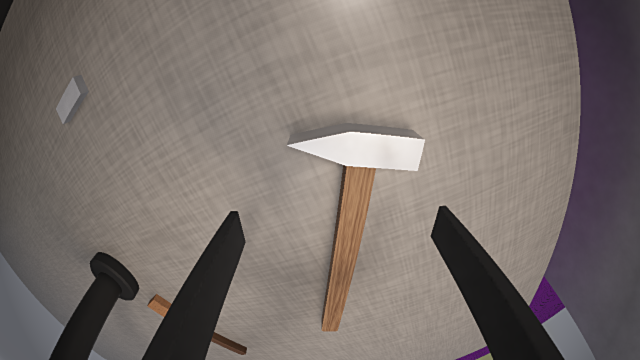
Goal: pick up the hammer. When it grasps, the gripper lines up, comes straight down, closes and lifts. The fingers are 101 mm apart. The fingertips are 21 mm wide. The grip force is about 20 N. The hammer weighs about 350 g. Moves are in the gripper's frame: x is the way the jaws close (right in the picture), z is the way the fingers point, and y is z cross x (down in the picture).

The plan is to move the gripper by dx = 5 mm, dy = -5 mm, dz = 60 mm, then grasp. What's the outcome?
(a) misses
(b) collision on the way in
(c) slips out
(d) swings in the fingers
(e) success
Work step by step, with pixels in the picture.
Open fingertips: (270, 168) and (410, 166)
Their height above the table: 14 mm
Way in: a finger hits the hammer at (416, 157).
Answer: b
